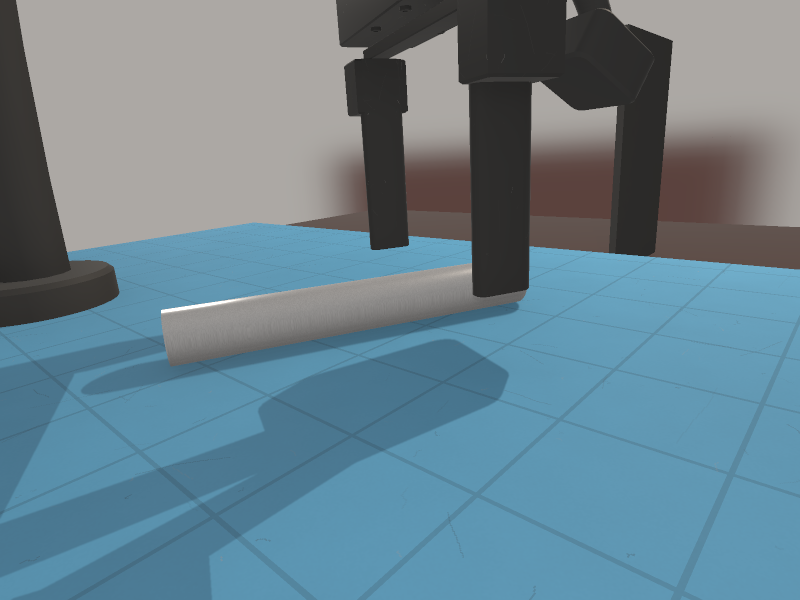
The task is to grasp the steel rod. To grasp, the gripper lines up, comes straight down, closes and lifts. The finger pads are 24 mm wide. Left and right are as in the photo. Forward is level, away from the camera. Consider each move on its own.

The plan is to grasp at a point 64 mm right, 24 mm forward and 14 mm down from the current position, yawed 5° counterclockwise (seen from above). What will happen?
The fingers miss it, and close on air.

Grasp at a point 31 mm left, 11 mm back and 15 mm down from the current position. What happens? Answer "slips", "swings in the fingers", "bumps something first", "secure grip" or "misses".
secure grip

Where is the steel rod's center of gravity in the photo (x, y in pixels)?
(361, 305)

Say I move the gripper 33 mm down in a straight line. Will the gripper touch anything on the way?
Yes.
